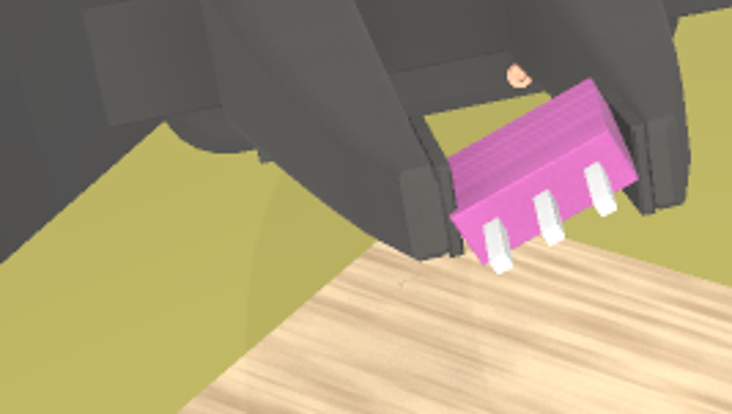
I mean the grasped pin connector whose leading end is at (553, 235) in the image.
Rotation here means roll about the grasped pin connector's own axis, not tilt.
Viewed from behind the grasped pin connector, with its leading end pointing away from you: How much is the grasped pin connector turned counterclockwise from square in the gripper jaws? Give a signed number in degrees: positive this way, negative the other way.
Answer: -23

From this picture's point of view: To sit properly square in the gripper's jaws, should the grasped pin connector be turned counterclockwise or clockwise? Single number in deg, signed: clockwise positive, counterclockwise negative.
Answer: 23
